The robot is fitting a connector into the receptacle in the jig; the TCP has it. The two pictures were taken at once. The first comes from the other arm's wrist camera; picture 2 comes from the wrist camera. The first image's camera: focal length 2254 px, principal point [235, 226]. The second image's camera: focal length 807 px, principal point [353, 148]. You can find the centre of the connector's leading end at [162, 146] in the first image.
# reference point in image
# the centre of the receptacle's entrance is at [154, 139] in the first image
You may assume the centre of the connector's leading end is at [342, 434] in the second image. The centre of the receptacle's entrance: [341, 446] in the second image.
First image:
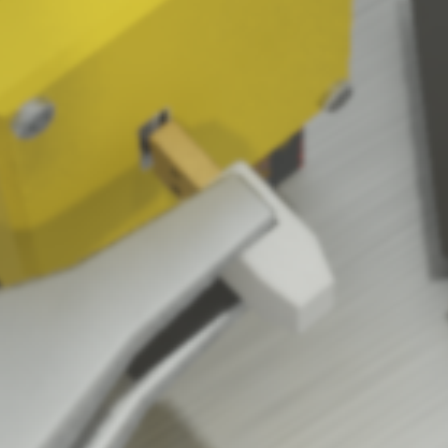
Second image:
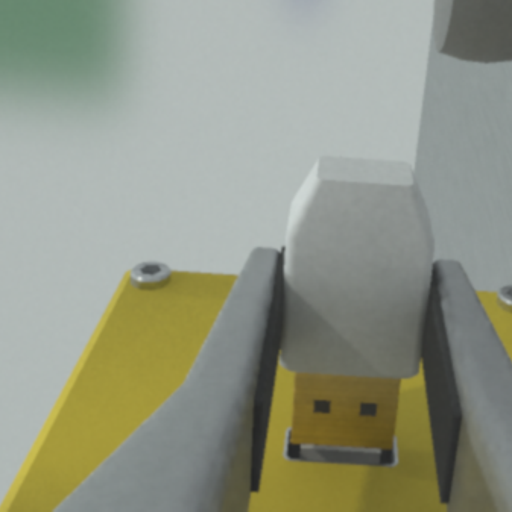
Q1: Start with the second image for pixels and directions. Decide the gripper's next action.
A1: It's lined up and straight, so guide it straight in.
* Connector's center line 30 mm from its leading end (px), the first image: [297, 287]
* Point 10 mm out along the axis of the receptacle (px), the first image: [198, 185]
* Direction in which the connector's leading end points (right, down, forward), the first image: [-0.65, -0.68, 0.34]
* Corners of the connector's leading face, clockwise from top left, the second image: [292, 419], [391, 425], [393, 451], [290, 445]
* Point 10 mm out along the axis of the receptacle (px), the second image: [347, 376]
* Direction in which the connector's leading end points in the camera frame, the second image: [-0.08, 0.93, 0.35]
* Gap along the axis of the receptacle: 1.6 mm
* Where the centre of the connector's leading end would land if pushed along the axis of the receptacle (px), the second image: [341, 445]
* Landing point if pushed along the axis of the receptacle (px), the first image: [155, 138]
